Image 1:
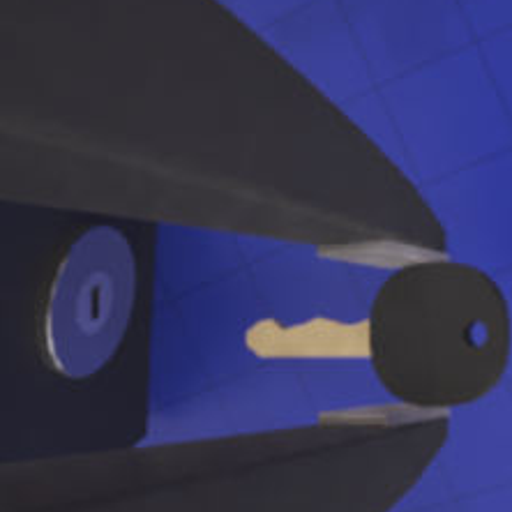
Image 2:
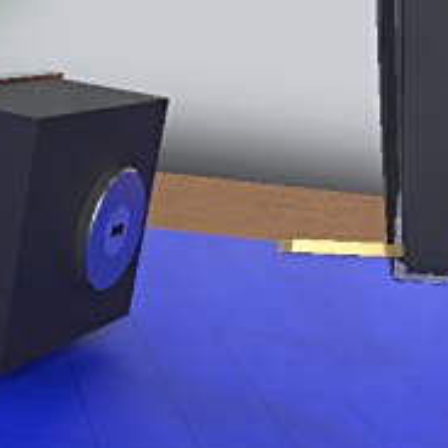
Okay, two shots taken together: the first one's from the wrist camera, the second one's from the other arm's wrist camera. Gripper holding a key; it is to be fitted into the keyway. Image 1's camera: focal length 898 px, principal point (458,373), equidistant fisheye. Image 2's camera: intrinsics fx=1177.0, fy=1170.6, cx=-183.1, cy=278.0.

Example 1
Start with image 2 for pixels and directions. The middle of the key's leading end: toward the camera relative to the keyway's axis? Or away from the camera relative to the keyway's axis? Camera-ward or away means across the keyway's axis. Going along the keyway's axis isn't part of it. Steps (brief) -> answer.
Image 2: tip at (278,245), keyway at (117,230)
Image 1: tip at (250,338), keyway at (95,302)
Let g be the gap along the axis, d the offset away from image 2's camera, and s the offset downward in image 2
s ≈ -5.7 mm
In image 2 it looks 35.1 mm out along the axis: 0.93 g + 0.38 d = 35.1
In image 1 it looks -0.8 mm across the axis (down is positive): -0.99 d - 0.17 s = -0.8
Solving: g = 37.0 mm, d = 1.8 mm
=> Away
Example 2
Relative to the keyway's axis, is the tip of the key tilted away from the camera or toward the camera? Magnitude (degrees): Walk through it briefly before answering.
If it were straight, the key would be seen about 75° from end-on
It's seen about 90° from end-on
Its tail end leans 90 - 75 = 15° away from the camera, so its tip points toward the camera
=> Toward, 15°
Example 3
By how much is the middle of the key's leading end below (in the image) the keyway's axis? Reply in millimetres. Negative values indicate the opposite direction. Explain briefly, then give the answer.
Tip at (278,245), keyway at (117,230)
Gap along the axis ≈ 37.2 mm
Pushed straight in, it lands at (126,208)
Its miss has a component of 23.2 px up in the image
Scale that way ≈ 4.1 px/mm
Offset = 23.2 / 4.1 = 5.7 mm
=> -5.7
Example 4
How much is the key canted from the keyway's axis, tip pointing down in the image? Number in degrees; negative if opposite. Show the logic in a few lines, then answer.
Tip at (278,245)
20 mm back along its center line: (375,250)
If it were straight, that would be at (370,268)
The difference has a component of 18.7 px up in the image
At about 4.6 px/mm, that's 18.7 / 4.6 = 4.1 mm
Its tail end leans asin(4.1 / 20) = 12° that way, so its tip points down in the image
=> 12
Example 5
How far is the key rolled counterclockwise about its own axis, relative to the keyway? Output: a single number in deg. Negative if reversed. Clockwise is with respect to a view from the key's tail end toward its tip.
-17
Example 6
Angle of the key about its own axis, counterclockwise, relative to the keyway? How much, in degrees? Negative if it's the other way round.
-17
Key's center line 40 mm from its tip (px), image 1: (460,334)
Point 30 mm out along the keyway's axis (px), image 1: (226,336)
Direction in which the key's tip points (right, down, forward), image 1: [-0.93, 0.00, 0.38]
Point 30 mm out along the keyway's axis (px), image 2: (237,261)
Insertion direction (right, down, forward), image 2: [-0.77, -0.26, 0.58]
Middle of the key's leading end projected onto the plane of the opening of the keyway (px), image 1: (80,295)
